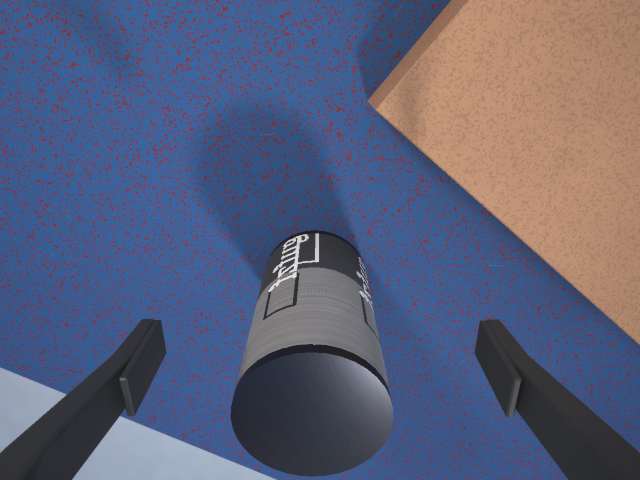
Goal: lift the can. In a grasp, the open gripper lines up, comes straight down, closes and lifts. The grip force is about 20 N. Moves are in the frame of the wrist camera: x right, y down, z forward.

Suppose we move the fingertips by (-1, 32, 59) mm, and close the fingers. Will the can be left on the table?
No
